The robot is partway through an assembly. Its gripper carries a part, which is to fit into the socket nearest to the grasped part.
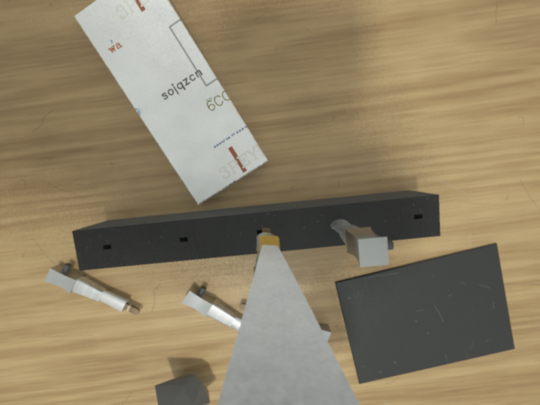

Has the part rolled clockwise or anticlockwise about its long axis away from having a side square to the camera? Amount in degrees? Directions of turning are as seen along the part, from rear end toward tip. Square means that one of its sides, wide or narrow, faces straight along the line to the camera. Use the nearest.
Can't tell exactly from this view: somewhere between 28° clockwise and 4° anticlockwise. A closer look or another angle would help.

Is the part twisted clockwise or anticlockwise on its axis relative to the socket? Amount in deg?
Can't tell exactly from this view: probably between 31° clockwise and 1° anticlockwise. A closer look or another angle would help.

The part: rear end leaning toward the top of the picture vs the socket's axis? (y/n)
no

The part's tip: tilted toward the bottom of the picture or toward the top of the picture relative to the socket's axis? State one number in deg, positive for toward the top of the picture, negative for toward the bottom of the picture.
+14

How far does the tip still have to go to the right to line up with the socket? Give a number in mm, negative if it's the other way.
-2.7

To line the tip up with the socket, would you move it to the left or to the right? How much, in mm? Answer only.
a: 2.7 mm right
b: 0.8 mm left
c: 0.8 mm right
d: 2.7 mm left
d

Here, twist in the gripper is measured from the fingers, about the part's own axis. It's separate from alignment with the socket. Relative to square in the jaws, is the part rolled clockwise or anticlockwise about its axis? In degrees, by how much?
Can't tell exactly from this view: probably between 24° clockwise and 8° anticlockwise. A closer look or another angle would help.

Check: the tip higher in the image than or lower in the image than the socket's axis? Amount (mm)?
higher, 2.1 mm

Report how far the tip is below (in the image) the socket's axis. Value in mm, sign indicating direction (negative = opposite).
-2.1
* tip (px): (266, 228)
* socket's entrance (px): (261, 232)
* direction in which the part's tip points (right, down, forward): [-0.01, -0.35, 0.94]
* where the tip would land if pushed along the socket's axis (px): (266, 228)
